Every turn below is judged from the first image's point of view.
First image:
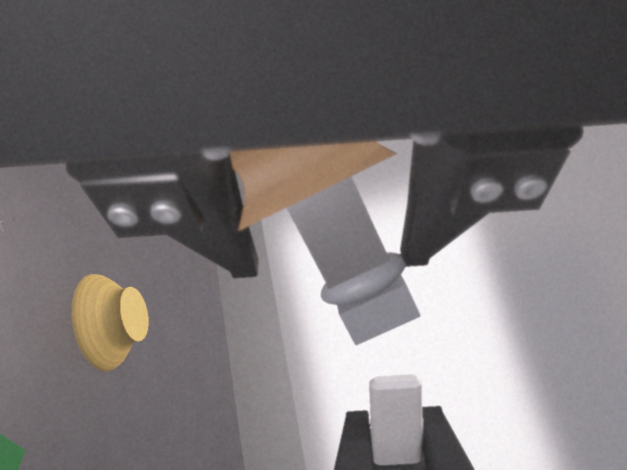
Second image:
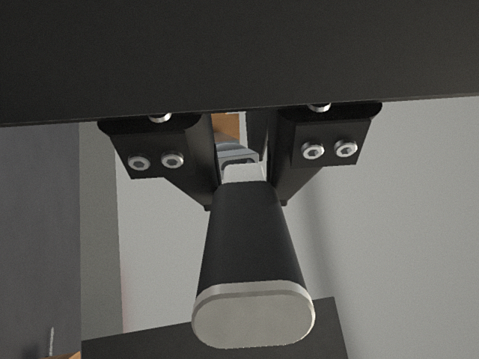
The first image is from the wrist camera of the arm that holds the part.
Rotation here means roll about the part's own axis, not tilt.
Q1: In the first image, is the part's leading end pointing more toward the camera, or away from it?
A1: away
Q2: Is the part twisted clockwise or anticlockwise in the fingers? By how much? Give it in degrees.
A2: anticlockwise, 2.3°
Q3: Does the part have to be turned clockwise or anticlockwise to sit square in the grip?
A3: clockwise
